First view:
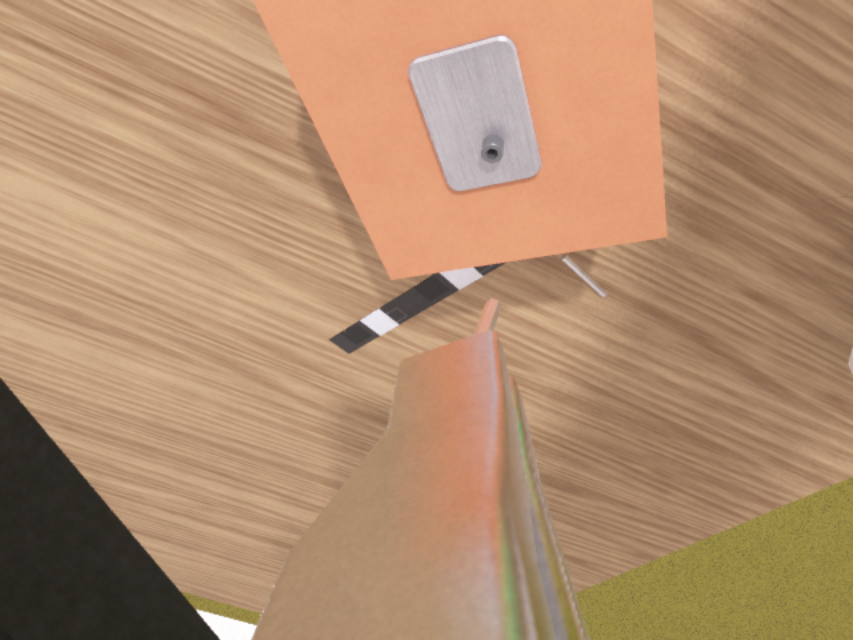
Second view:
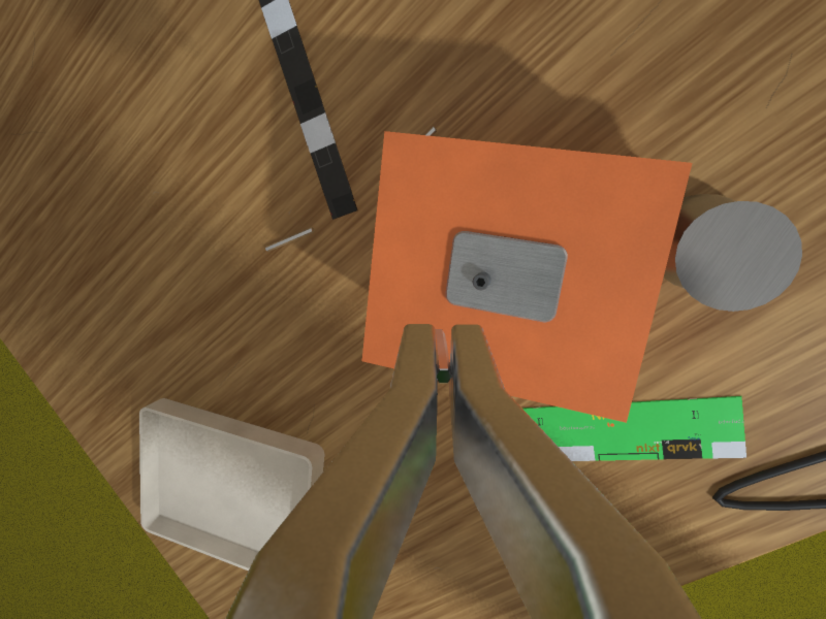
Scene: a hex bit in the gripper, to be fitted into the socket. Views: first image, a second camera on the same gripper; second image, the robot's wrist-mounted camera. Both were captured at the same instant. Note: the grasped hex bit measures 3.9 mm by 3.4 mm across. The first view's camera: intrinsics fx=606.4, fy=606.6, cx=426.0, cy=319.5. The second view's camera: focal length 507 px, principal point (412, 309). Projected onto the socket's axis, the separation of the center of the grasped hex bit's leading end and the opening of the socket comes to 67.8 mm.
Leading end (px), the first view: (493, 304)
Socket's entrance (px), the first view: (491, 154)
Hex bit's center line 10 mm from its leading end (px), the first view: (485, 327)
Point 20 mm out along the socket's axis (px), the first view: (487, 191)
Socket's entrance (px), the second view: (480, 282)
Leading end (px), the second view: (438, 334)
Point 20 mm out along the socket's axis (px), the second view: (471, 290)
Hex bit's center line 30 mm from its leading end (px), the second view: (442, 364)
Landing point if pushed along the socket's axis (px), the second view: (478, 292)
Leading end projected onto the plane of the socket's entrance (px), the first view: (506, 151)
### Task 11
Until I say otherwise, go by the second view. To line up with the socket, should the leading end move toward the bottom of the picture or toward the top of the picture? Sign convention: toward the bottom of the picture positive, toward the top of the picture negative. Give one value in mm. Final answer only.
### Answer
-4.5
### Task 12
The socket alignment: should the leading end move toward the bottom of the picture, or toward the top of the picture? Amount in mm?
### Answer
Up, 4.5 mm
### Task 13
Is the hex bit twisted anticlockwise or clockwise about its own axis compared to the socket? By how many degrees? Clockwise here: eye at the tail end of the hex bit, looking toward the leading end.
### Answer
Anticlockwise, 7 deg
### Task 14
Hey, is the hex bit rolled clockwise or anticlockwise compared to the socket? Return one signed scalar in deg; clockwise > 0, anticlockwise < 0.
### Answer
-7
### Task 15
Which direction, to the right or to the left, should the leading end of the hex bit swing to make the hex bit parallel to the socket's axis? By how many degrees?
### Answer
Right, 16 deg
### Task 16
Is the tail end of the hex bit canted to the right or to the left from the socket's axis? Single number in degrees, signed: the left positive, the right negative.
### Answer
-16
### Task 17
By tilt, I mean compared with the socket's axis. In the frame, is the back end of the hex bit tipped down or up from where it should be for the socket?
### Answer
up
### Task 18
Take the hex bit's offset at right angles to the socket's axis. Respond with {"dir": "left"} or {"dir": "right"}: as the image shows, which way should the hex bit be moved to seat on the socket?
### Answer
{"dir": "right"}
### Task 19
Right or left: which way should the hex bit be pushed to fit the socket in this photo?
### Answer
It should be pushed to the right.
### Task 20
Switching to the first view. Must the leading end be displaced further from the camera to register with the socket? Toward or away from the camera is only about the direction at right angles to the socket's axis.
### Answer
Yes
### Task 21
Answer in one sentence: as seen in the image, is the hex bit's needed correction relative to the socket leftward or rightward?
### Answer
Its needed correction is leftward.
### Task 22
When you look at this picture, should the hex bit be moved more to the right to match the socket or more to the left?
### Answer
left
